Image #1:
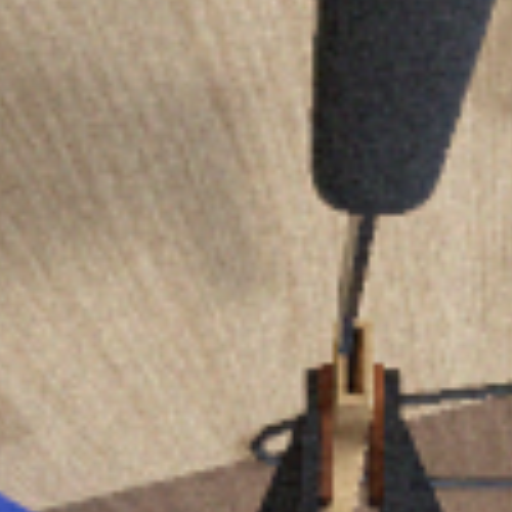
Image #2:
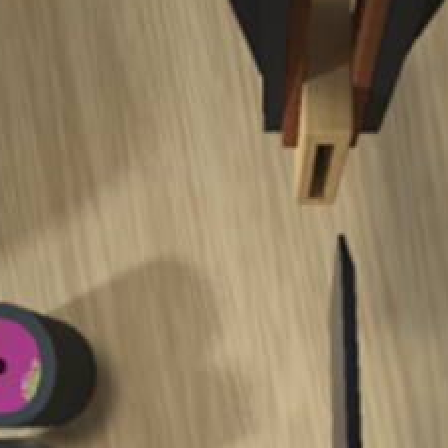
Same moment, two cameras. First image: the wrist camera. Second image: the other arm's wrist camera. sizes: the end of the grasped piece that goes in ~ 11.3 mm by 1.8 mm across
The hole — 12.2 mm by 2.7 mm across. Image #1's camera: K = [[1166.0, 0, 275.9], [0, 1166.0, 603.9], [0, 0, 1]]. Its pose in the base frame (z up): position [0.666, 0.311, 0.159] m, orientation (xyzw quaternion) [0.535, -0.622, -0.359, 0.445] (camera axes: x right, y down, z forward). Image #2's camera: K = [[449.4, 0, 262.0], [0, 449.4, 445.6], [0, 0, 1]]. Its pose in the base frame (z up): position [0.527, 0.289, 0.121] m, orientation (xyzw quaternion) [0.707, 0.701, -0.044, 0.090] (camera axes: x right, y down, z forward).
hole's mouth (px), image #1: (354, 360)
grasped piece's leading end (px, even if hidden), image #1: (341, 334)
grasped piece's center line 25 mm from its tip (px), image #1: (349, 284)
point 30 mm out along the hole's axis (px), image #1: (365, 274)
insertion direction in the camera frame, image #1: [0.01, 0.22, 0.97]
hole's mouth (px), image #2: (320, 174)
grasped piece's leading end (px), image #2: (339, 243)
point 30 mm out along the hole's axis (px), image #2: (320, 375)
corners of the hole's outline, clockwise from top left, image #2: (316, 143), (336, 143), (324, 199), (307, 199)
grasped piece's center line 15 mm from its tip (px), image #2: (342, 337)
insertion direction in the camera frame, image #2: [0.01, -1.00, 0.07]
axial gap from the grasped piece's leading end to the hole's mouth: 11 mm
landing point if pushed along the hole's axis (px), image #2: (339, 173)
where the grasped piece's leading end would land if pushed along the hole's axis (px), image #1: (338, 361)
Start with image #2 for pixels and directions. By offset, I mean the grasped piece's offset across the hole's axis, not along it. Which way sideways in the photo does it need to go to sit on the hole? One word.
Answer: left
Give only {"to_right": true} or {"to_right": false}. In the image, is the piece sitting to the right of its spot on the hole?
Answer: {"to_right": true}
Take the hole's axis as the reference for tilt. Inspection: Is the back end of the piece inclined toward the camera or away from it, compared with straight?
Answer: The back end is inclined 10° toward the camera.
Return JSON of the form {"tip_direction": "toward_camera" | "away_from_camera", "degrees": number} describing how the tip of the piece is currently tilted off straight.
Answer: {"tip_direction": "away_from_camera", "degrees": 10}
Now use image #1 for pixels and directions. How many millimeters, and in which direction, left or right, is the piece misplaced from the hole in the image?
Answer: 3 mm, left
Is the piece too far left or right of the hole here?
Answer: left
